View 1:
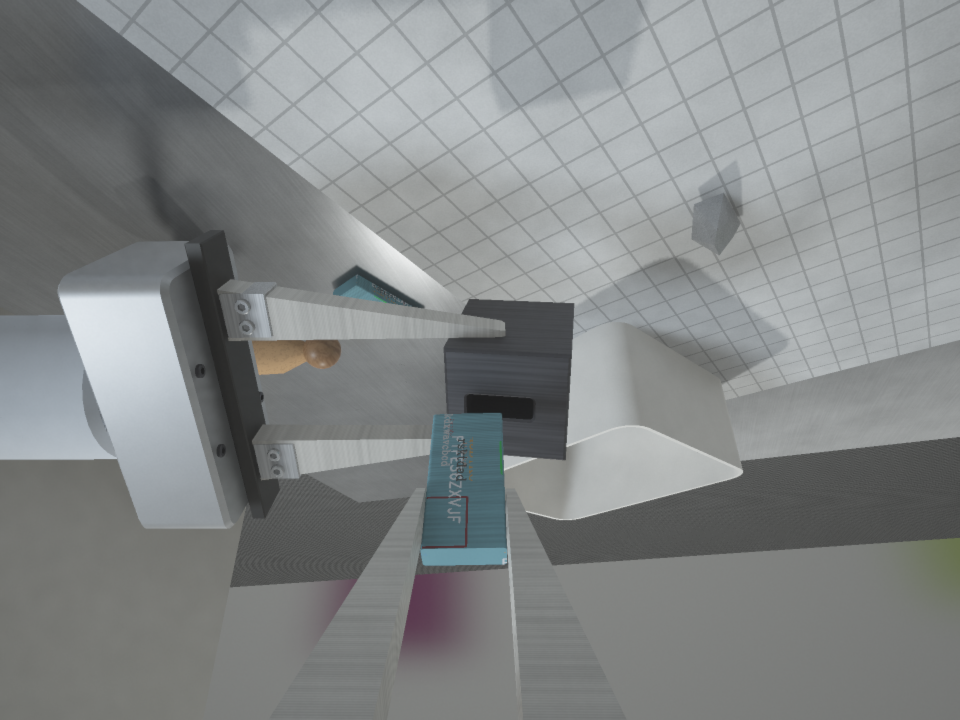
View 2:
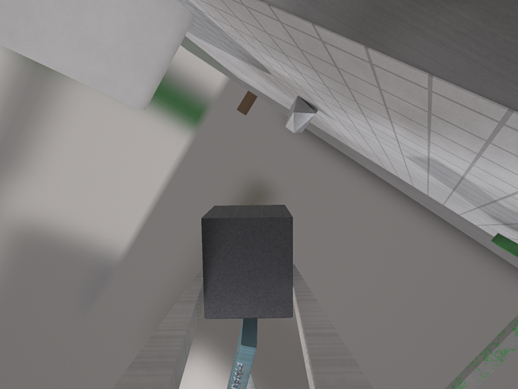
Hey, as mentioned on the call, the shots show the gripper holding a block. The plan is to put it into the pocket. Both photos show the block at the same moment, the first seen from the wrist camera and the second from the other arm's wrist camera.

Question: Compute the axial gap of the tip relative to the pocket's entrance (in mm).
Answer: 12
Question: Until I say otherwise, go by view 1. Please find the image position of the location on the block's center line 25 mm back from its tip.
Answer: [466, 478]
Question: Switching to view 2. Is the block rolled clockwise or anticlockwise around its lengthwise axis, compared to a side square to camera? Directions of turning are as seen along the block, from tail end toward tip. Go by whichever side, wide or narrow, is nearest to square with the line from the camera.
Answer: clockwise
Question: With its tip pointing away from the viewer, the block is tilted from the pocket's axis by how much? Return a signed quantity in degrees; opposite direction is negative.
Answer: -9
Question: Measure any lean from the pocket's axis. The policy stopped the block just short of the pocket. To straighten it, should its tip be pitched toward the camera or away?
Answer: Its tip should be pitched away from the camera.
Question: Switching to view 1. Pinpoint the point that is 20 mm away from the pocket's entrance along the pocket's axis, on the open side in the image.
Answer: [491, 438]
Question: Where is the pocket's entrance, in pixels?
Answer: [499, 408]
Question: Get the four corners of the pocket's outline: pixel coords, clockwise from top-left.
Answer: [465, 394], [533, 399], [532, 421], [466, 416]
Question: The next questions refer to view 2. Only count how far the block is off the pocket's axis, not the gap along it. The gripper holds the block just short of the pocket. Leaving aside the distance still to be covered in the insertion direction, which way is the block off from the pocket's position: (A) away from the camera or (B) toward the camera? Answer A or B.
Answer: B
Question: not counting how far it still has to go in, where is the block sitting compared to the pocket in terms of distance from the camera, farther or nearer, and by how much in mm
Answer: nearer, 10 mm
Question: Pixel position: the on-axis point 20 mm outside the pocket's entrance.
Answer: [249, 335]
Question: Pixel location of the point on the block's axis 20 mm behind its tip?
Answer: [242, 360]
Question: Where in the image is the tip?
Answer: [249, 330]
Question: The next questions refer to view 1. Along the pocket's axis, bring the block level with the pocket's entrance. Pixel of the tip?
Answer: [473, 404]
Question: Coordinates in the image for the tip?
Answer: [468, 422]
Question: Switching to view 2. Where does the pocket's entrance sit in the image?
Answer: [248, 301]
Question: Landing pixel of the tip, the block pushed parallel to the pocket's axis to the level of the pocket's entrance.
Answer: [249, 309]
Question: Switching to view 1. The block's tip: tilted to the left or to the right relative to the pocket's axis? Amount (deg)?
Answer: 12° left
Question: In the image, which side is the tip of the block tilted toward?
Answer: Left
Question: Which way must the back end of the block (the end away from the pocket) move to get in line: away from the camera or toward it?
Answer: Toward it
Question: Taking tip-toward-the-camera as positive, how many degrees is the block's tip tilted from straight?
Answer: 10 degrees
